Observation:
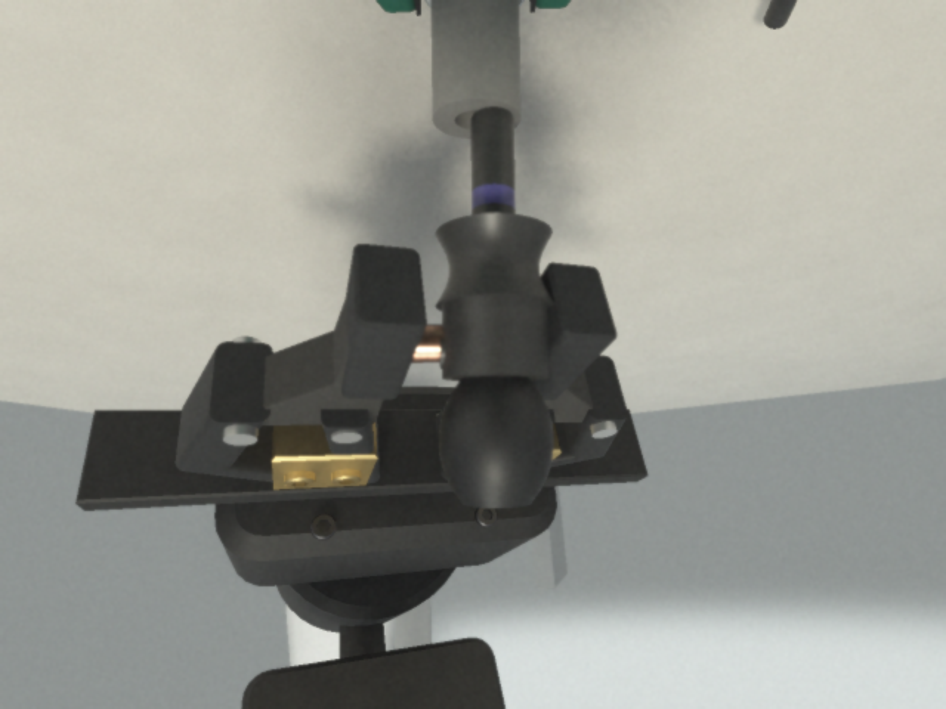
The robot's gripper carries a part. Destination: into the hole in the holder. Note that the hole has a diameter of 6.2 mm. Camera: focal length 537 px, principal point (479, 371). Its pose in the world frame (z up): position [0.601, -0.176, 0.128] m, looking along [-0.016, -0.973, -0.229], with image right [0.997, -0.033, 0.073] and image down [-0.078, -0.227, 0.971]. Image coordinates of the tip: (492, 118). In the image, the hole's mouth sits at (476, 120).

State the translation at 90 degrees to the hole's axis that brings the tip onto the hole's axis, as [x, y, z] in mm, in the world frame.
[-2.2, -1.3, -0.5]
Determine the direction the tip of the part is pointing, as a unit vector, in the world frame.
[0.07, 0.14, -0.99]
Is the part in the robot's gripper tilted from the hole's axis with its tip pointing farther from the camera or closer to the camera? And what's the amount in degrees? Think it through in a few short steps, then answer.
If it were straight, the part would be seen about 66° from end-on
It's seen about 60° from end-on
Its back end leans 66 - 60 = 6° closer to the camera, so its tip points farther from the camera
=> 6° farther
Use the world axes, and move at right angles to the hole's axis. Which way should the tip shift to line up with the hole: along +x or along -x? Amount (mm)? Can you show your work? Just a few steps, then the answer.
Move right ≈ -2.2 mm, along [1.00, -0.02, 0.06]
Move farther from the camera ≈ 1.4 mm, along [0.00, -0.97, -0.24]
x: -2.2 × 1.0 + 1.4 × 0.0 = -2.2 mm
=> 2.2 mm -x
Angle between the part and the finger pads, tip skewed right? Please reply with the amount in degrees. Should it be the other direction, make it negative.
0
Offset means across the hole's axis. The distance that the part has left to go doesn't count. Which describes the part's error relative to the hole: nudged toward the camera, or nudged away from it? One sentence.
It's nudged toward the camera.
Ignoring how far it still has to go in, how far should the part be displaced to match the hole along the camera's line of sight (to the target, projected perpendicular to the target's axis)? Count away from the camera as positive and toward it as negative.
+1.4 mm
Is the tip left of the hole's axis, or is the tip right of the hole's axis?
Right
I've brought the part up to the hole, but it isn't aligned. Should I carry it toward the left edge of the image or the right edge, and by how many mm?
The left edge, 2.2 mm
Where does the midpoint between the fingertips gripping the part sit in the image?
(492, 291)
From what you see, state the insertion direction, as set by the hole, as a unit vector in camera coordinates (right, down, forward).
[-0.01, -1.00, -0.01]
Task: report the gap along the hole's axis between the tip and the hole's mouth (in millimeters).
0.4
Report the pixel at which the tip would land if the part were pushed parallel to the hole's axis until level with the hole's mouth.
(492, 115)
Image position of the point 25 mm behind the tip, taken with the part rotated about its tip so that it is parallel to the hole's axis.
(494, 300)
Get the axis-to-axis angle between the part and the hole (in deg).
6
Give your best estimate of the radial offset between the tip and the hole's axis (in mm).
2.6
